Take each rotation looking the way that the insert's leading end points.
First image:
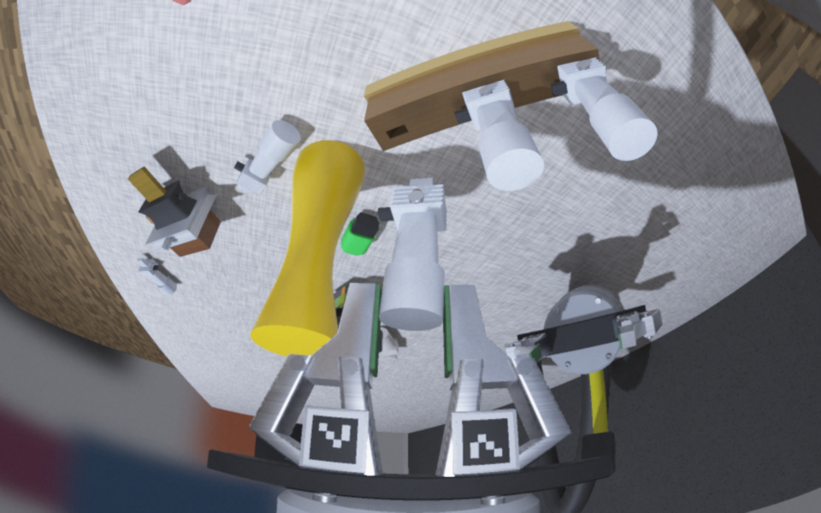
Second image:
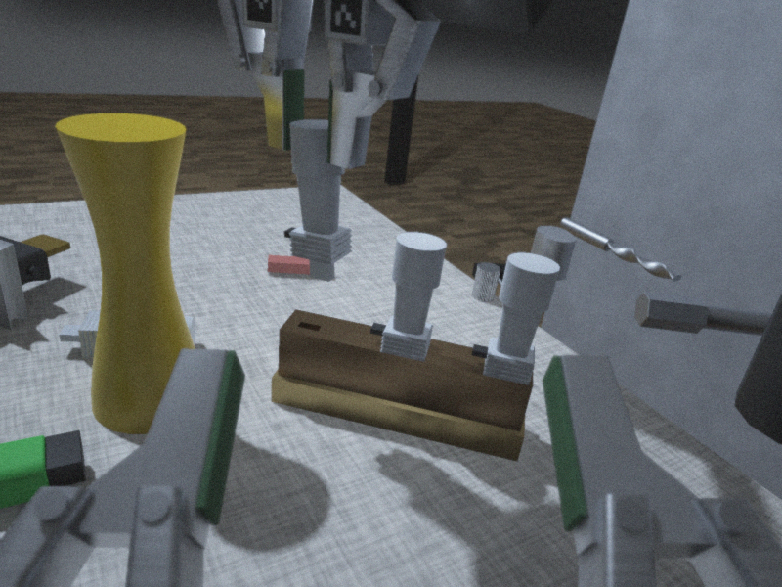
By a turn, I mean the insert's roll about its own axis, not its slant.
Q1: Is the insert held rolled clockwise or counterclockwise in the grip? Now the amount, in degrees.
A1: 9.9° counterclockwise
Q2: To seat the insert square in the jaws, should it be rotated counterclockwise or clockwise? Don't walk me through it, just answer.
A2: clockwise
